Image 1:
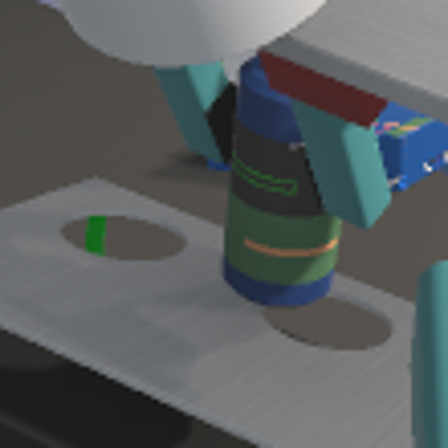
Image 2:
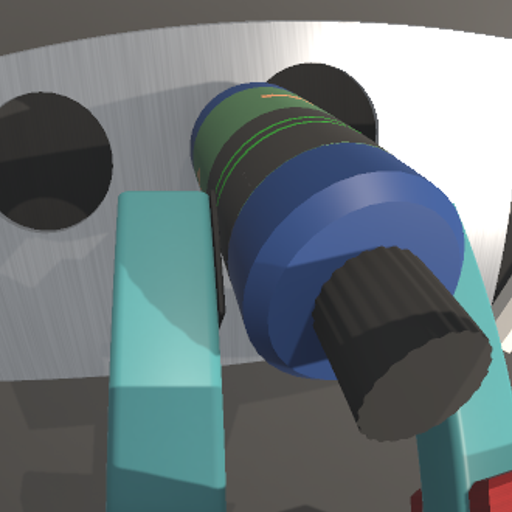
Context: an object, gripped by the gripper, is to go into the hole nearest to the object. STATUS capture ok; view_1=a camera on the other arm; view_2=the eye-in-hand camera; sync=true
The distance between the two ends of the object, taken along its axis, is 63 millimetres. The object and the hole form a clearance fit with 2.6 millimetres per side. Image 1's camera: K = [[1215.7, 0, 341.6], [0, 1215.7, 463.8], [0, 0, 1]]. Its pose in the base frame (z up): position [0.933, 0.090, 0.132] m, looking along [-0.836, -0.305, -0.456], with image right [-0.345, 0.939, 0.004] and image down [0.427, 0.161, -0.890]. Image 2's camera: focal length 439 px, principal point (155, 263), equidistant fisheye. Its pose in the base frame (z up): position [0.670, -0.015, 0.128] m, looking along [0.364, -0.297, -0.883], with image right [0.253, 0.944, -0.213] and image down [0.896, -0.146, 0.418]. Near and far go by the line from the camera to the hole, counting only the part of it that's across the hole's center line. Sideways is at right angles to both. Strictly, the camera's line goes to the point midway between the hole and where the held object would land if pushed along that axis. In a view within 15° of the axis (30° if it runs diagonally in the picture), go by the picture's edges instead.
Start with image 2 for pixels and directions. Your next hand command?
Swing the object's back end 6.3° toward the top of the picture and 5.9° to the near side, pivoting on its leading end. Move the object 7.7 mm toward the top of the picture and 12.3 mm to the far side. Then slide it straight in.
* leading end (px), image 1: (276, 281)
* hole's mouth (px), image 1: (327, 317)
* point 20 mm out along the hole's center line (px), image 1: (343, 237)
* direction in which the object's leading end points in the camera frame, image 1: [-0.14, 0.75, 0.65]
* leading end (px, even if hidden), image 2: (253, 144)
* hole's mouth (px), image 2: (315, 135)
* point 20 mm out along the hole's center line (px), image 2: (353, 151)
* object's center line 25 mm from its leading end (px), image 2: (292, 193)
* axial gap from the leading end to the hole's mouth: 3.8 mm
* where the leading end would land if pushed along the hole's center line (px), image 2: (249, 141)
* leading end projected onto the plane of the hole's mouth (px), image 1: (273, 296)

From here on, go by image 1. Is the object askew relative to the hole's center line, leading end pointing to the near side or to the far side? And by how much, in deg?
far side, 8.4°

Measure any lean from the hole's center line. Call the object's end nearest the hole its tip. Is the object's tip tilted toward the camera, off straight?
No.
